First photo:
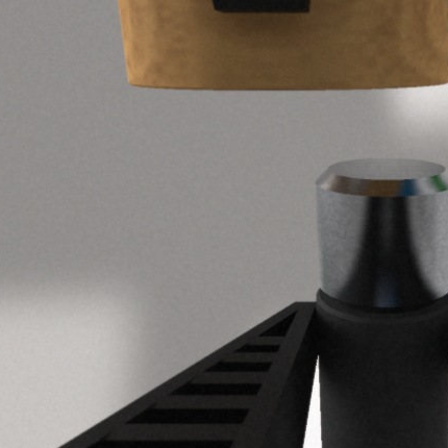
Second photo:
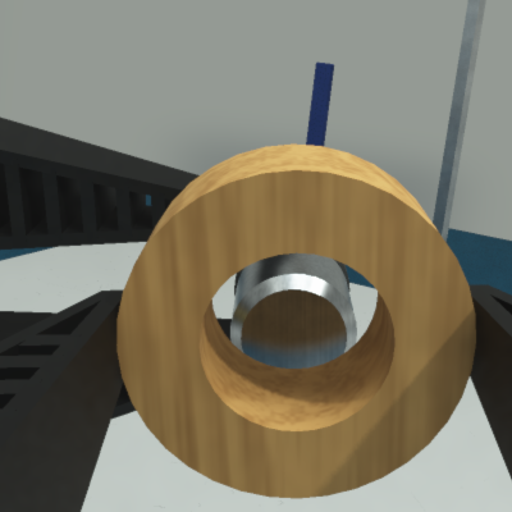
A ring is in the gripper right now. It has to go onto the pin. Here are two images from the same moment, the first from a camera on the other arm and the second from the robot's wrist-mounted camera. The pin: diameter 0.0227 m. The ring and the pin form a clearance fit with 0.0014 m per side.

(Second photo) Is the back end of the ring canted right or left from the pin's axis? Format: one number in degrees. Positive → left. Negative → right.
0
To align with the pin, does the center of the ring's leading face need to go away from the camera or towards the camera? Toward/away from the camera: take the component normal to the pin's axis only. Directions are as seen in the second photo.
away
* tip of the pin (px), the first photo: (386,167)
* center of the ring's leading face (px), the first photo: (295,82)
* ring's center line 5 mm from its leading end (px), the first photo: (293,47)
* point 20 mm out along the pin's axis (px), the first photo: (387,33)
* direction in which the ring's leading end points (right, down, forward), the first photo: [0.00, 0.95, 0.32]
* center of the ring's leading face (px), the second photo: (294,294)
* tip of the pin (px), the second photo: (293,338)
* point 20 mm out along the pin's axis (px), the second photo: (296,398)
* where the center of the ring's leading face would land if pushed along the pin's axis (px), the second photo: (293,264)
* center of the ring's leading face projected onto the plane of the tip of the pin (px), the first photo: (298,168)
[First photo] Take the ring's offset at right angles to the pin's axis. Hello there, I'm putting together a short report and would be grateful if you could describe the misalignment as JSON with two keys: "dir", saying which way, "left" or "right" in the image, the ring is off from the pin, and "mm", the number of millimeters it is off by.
{"dir": "left", "mm": 14}
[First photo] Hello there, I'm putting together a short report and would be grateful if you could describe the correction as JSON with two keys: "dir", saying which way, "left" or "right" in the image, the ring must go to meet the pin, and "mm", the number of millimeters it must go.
{"dir": "right", "mm": 14}
